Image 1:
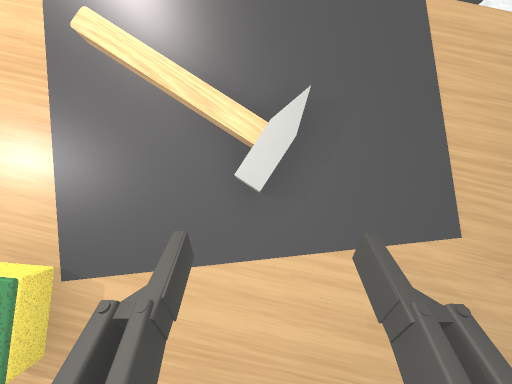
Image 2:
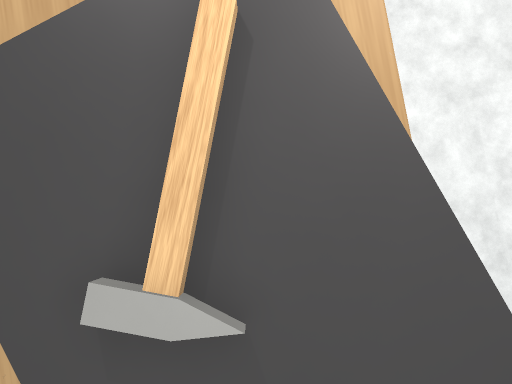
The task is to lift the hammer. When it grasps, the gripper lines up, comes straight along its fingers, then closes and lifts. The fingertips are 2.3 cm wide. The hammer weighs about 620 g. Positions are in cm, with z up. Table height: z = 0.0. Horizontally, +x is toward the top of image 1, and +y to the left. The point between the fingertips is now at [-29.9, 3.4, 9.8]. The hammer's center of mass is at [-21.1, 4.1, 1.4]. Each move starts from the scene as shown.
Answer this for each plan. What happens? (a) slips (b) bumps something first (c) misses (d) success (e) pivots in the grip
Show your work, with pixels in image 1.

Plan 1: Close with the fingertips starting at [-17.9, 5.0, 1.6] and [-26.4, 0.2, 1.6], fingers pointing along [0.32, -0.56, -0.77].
Open fingertips: [250, 106] and [300, 192]
Their height above the table: 1.6 cm
Way in: a finger hits the hammer at [233, 112].
Answer: b

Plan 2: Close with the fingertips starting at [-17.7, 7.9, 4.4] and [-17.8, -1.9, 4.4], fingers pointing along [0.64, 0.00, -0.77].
Open fingertips: [216, 90] and [329, 91]
Their height above the table: 4.4 cm
Way in: clear.
Between the pads: nothing. They close 1.0 cm short of it.
Answer: c

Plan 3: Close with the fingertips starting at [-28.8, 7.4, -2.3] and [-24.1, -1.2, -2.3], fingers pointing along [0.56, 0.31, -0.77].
Open fingertips: [230, 214] and [304, 174]
Their height above the table: -2.3 cm
Way in: a finger hits the table at [326, 199].
Answer: b

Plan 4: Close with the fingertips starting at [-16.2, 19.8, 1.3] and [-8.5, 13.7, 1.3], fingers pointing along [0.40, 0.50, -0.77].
Open fingertips: [106, 92] and [167, 19]
Their height above the table: 1.3 cm
Way in: clear.
The fingers overlap it by 2.0 cm from their tips.
Width at the pads: 2.8 cm
Once gripped, the pads press on it about 5° from head-on.
Weight: about 620 g
Center of mass: [259, 139]
That's more twist than the pads can resist.
Answer: e

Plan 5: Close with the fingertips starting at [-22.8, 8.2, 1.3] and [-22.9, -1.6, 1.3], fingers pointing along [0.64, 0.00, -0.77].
Open fingertips: [218, 156] and [316, 156]
Their height above the table: 1.3 cm
Way in: clear.
The fingers overlap it by 2.9 cm from their tips.
Width at the pads: 4.8 cm
Once gripped, the pads press on it head-on.
Weight: about 620 g
Center of mass: [259, 139]
The pads can hold that.
Answer: d
